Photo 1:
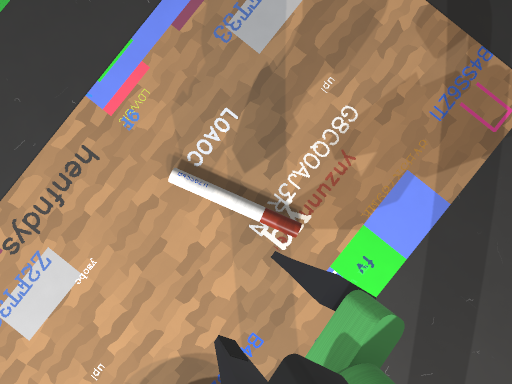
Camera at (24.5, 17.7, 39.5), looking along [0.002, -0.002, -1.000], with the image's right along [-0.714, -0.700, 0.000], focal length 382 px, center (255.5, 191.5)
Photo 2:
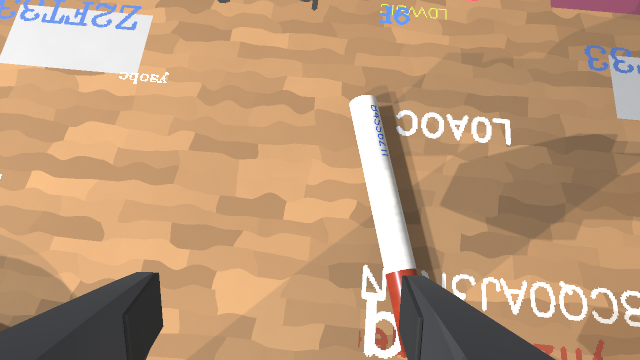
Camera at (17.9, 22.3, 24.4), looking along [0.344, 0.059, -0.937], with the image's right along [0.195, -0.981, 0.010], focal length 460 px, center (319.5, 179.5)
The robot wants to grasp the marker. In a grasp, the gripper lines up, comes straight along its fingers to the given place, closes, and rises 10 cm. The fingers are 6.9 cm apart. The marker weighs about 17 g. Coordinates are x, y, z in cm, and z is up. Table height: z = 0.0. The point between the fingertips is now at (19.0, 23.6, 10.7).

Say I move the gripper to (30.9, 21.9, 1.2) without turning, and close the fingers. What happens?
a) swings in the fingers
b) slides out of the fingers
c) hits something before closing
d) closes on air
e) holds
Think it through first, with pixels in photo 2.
Open fingertips: (307, 112) and (428, 114)
Their height above the table: 1.2 cm
Way in: clear.
The fingers overlap it by 1.1 cm from their tips.
Width at the pads: 1.6 cm
Once gripped, the pads press on it about 15° from head-on.
Weight: about 17 g
Center of mass: (388, 216)
The pads can hold that.
Answer: e

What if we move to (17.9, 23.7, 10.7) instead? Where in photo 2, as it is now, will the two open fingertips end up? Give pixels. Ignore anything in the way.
(144, 338) and (390, 341)

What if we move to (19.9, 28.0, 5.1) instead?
(109, 272) and (275, 274)

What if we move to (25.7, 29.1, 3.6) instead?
(140, 155) and (281, 157)

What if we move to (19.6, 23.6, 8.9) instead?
(183, 287) and (393, 290)
